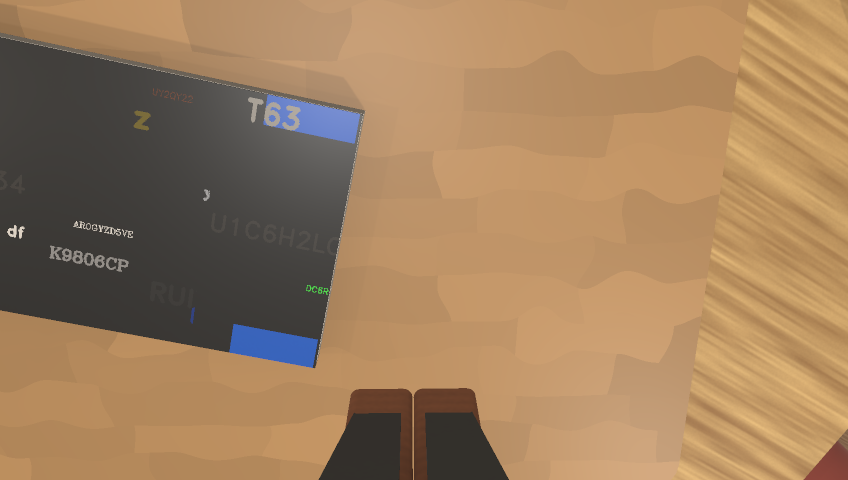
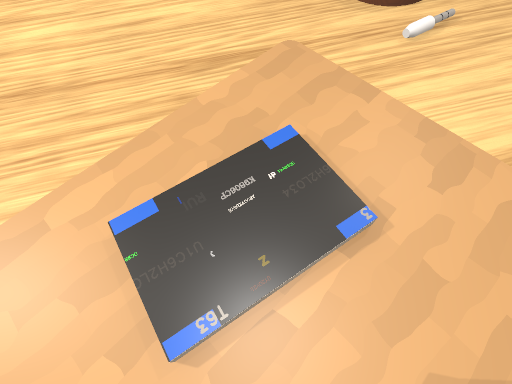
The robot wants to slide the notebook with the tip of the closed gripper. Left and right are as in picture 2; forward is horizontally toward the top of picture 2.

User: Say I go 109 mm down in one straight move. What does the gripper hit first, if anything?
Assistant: Nothing
